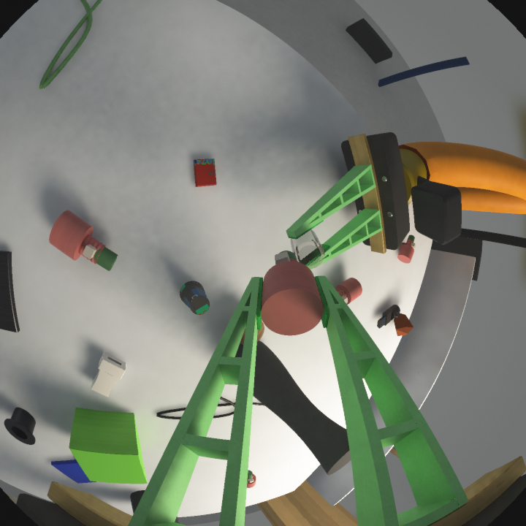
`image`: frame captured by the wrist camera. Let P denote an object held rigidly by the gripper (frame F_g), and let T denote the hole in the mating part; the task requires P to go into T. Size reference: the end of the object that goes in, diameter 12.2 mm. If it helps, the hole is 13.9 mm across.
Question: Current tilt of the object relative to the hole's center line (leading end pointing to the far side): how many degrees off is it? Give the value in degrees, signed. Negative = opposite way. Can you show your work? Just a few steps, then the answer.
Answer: Leading end at (286,259)
30 mm back along its center line: (289,290)
If it were straight, that would be at (289,290)
The difference has a component of 0.0 px to the far side
At about 1.79 px/mm, that's 0.0 / 1.79 = 0.0 mm
Its rear end leans asin(0.0 / 30) = 0° that way
Answer: 0
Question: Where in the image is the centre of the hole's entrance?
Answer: (309,255)
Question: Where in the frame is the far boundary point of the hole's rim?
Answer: (311,265)
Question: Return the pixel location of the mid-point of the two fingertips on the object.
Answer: (288,283)
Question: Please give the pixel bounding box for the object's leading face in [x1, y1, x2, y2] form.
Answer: [276, 250, 296, 268]
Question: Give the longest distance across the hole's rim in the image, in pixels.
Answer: 23 px
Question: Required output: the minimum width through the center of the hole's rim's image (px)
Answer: 21 px
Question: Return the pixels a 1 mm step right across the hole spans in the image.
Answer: 1.7
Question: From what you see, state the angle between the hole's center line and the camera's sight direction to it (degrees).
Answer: 28°
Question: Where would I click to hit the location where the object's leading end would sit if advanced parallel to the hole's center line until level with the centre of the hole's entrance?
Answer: (285,256)
